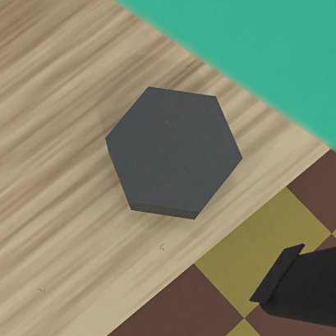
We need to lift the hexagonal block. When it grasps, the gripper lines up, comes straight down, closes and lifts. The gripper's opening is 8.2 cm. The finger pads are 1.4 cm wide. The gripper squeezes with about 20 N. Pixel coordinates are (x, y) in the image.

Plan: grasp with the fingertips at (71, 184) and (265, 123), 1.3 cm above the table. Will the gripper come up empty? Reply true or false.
false
